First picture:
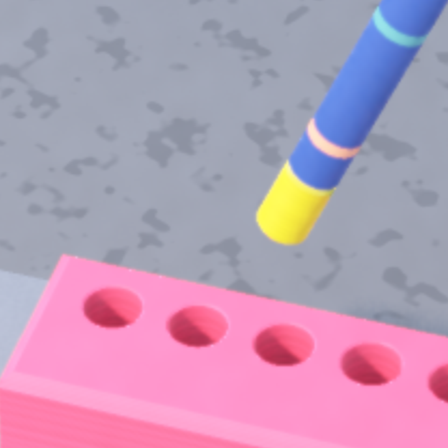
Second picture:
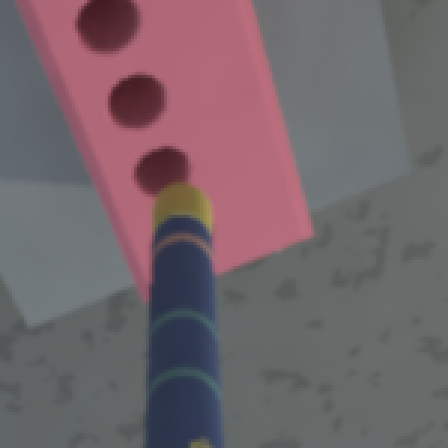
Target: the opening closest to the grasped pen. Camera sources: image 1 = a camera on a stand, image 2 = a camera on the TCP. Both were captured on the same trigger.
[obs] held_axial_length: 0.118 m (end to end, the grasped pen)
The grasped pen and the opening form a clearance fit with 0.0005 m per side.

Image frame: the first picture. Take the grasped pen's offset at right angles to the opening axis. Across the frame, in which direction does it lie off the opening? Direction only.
left

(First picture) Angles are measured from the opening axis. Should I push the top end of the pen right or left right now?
Left

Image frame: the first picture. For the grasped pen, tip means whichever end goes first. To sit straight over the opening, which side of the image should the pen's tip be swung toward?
Right

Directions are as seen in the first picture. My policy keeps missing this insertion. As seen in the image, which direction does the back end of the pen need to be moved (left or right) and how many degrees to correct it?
Left, 24 degrees
